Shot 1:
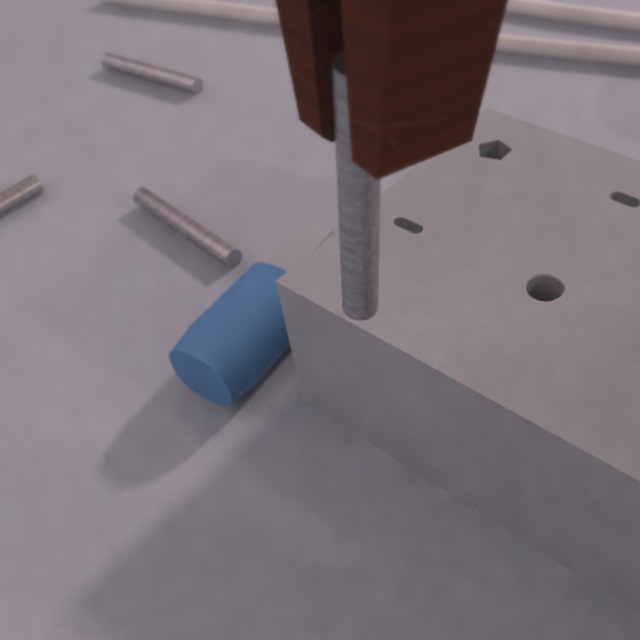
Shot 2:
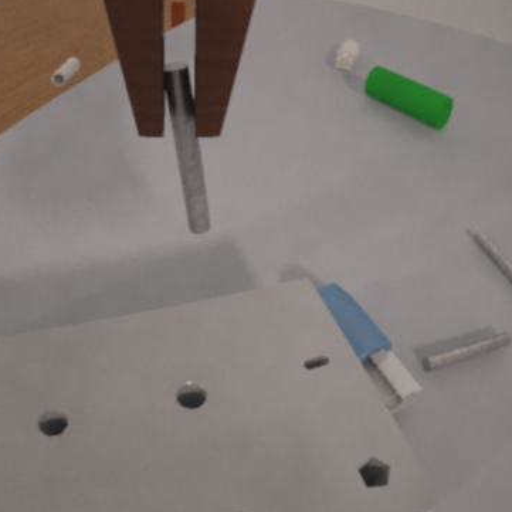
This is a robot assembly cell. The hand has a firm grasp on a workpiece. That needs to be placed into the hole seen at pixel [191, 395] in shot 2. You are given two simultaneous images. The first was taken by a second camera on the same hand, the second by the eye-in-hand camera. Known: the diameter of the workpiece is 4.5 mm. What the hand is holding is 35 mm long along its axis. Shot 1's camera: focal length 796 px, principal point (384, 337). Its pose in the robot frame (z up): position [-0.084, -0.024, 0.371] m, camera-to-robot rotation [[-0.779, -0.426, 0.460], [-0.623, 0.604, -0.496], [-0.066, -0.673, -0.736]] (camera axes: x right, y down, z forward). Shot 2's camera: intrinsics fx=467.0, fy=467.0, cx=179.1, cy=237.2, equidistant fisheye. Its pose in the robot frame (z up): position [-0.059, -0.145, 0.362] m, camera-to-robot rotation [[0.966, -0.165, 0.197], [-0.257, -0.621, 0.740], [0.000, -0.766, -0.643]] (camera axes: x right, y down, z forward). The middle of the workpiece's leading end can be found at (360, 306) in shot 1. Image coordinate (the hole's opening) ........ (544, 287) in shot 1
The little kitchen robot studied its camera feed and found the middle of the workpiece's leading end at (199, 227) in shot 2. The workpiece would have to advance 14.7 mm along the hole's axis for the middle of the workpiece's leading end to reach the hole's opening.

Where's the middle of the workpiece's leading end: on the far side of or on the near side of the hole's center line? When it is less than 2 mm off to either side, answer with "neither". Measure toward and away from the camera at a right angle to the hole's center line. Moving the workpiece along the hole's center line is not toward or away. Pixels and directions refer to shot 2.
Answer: Far side

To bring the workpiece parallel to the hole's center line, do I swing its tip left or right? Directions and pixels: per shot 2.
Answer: Left
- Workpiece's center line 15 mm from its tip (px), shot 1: (359, 221)
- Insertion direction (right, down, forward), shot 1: [0.07, 0.67, 0.74]
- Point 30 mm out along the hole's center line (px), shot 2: (195, 281)
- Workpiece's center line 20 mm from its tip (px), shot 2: (187, 142)
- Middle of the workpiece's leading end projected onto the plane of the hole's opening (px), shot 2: (198, 277)
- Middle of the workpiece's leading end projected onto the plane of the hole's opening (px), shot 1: (369, 381)
